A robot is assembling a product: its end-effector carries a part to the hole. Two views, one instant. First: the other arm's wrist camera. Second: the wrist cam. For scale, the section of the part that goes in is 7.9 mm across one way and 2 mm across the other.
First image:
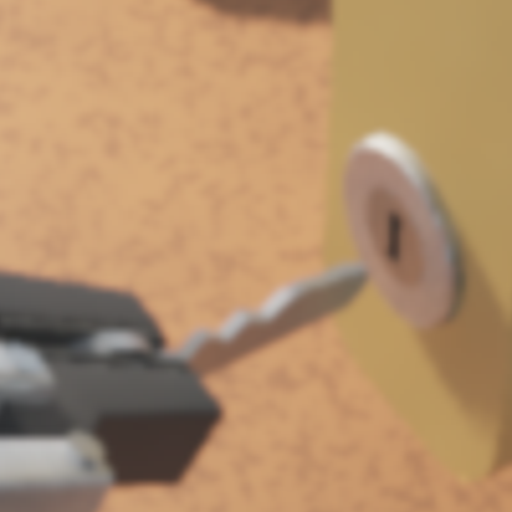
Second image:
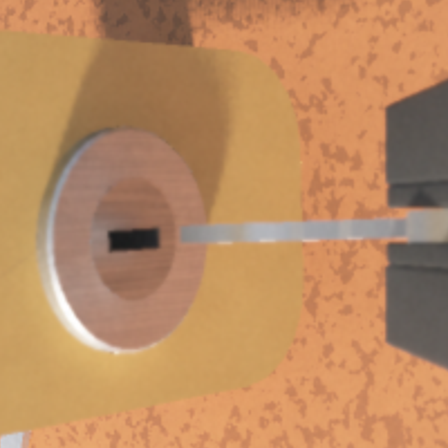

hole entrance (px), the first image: (394, 236)
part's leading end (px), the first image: (364, 272)
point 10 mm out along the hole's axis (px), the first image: (328, 264)
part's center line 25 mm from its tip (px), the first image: (200, 353)
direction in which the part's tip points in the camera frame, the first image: [0.86, -0.44, 0.25]
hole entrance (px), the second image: (134, 239)
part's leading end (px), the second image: (187, 234)
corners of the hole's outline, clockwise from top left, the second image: (107, 230), (159, 227), (160, 248), (108, 252)
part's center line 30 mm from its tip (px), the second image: (418, 227)
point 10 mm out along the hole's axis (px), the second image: (199, 240)
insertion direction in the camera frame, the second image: [-0.76, 0.00, 0.65]
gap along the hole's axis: 5 mm
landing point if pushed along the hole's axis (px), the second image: (156, 234)
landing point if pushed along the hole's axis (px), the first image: (394, 259)
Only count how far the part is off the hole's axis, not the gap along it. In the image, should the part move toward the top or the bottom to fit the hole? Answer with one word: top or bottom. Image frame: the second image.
bottom
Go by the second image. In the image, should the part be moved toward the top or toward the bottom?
Bottom
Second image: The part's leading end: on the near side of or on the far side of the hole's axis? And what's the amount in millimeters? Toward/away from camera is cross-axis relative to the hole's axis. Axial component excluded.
far side, 4 mm
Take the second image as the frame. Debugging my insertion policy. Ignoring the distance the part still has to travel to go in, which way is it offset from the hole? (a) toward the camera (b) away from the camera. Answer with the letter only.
b
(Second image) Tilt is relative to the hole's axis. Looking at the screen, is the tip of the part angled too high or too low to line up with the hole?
Too low
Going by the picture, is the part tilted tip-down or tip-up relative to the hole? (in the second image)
tip-down
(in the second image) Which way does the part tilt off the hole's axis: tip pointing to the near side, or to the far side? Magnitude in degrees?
near side, 3°
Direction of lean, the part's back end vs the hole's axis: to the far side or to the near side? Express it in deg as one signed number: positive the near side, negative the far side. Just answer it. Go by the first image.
-2
